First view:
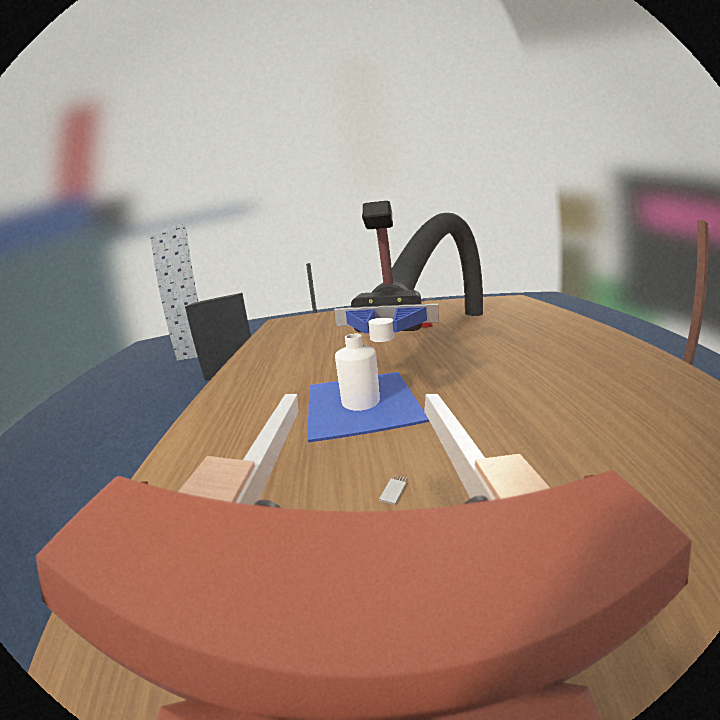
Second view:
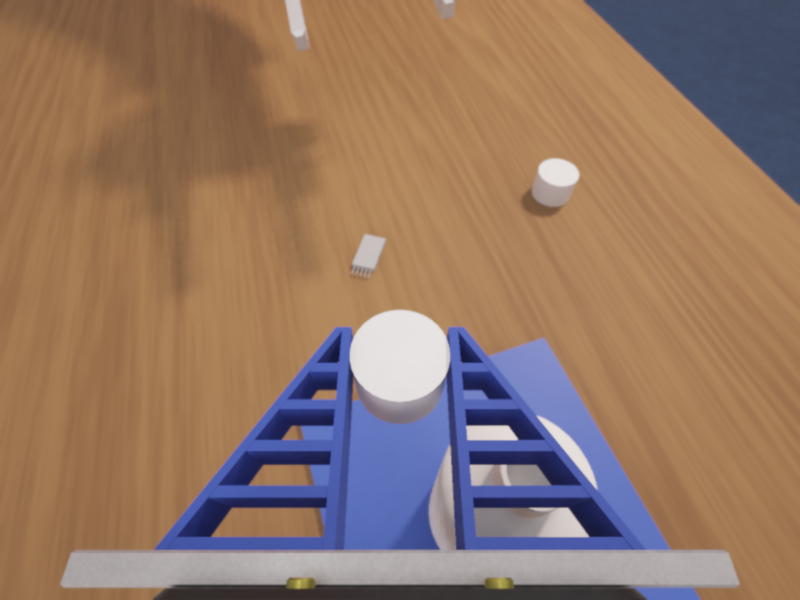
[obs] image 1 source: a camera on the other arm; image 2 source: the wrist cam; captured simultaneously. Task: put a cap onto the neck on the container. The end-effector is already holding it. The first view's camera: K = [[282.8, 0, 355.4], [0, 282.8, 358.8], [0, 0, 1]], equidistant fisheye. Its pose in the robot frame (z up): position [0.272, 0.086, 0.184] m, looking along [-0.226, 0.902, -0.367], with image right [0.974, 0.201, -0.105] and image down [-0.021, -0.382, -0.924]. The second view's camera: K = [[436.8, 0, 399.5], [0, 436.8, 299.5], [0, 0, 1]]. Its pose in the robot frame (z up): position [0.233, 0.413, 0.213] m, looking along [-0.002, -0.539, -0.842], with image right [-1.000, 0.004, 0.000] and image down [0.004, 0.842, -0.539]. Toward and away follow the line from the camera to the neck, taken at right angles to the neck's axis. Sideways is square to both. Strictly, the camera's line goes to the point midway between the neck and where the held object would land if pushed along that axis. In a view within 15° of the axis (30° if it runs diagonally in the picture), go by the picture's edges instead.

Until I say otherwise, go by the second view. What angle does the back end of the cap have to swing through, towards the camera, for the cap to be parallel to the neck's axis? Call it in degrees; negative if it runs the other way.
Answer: 0

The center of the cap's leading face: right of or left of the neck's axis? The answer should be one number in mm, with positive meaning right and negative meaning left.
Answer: -43.9

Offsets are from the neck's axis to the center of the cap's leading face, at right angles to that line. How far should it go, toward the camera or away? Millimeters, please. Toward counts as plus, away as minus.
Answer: +5.2 mm

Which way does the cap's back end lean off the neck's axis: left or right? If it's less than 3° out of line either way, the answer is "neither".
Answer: neither
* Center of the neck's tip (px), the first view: x=353, y=336
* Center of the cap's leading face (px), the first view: x=382, y=338
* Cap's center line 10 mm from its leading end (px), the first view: x=381, y=329
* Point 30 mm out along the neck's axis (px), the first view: x=350, y=310
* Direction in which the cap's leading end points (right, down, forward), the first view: [0.11, 0.92, 0.37]
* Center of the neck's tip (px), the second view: x=536, y=472
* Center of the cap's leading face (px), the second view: x=399, y=380
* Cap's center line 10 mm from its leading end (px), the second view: x=399, y=366
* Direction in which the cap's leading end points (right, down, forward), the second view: [0.00, 0.54, 0.84]
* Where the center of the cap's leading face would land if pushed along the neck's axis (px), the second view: x=399, y=386
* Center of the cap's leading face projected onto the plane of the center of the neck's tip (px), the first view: x=382, y=341
